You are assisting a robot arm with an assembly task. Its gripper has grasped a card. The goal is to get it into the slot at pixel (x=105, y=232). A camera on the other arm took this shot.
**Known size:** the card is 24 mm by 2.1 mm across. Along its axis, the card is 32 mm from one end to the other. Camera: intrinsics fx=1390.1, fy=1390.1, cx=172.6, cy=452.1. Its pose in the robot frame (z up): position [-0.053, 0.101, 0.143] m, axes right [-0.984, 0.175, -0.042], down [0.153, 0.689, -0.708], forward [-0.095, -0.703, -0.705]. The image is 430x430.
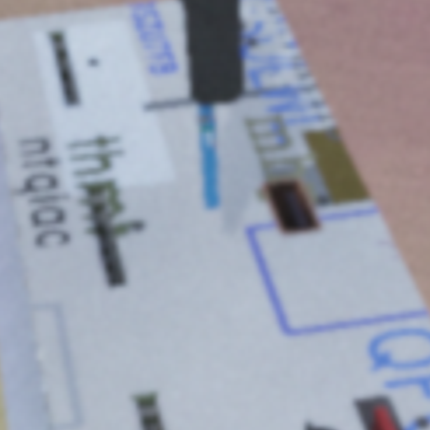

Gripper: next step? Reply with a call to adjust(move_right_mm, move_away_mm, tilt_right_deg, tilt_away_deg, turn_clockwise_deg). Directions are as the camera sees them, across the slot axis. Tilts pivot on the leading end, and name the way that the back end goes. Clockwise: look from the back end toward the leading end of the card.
adjust(-15.4, -1.9, 2, 0, -10)
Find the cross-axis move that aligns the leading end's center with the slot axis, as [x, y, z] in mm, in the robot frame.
[15.5, -0.2, 0.0]
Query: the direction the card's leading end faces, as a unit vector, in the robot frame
[-0.03, 0.00, -1.00]
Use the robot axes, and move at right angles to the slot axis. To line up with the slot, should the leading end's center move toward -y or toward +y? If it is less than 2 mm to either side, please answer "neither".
neither
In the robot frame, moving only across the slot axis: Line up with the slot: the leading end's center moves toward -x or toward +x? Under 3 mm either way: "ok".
+x
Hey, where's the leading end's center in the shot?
x=210, y=159
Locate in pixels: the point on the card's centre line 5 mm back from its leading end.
x=208, y=128
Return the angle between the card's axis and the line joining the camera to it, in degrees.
57 degrees
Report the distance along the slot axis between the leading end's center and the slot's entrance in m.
0.0099 m
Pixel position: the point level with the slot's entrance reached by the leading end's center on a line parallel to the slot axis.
x=211, y=218
